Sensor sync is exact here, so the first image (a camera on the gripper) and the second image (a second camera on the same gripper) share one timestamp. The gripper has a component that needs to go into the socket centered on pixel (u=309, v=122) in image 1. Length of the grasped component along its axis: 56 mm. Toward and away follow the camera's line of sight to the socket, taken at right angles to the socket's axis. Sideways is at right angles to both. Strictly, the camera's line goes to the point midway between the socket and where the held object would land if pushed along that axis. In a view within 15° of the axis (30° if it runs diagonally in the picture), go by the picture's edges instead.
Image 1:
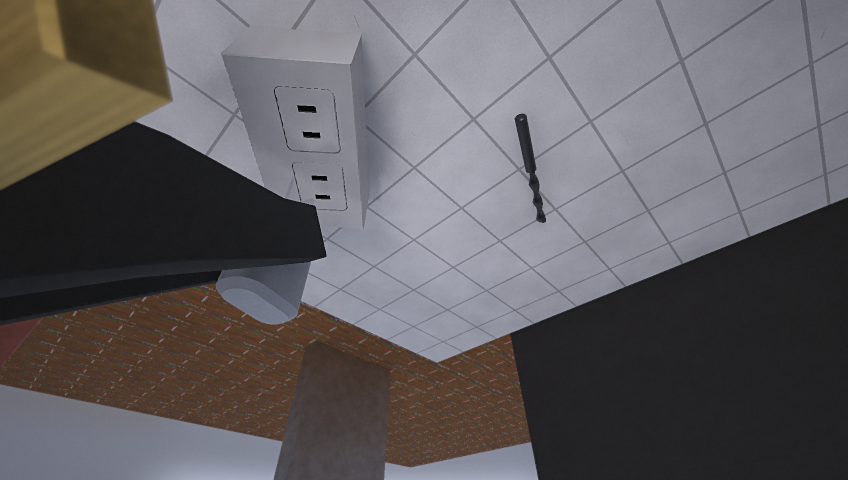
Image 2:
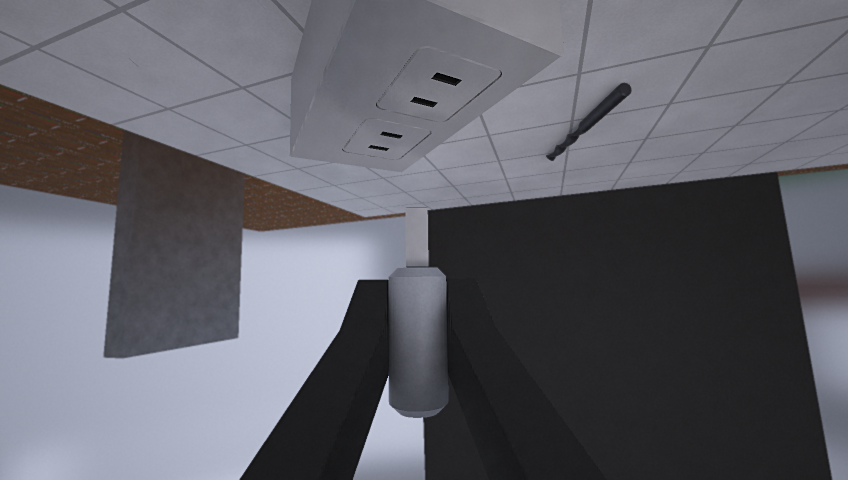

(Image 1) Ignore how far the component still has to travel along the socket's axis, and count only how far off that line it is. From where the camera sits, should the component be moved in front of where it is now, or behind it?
in front
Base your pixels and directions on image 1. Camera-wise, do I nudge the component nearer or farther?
nearer
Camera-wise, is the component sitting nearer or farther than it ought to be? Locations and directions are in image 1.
farther
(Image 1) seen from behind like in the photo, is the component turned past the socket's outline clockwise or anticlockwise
anticlockwise
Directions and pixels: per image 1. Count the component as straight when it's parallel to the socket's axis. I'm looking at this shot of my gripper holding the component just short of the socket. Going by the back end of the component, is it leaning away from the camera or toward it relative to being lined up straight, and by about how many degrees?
Away from the camera, 2°
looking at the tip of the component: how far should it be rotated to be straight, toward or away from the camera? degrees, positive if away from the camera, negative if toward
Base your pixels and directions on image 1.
+2°
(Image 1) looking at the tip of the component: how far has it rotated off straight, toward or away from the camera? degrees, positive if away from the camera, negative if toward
-2°
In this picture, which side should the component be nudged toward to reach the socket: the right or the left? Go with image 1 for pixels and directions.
It should be nudged toward the left.
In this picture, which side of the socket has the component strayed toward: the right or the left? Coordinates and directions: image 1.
It has strayed toward the right.
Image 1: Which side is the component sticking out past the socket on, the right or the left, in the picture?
right
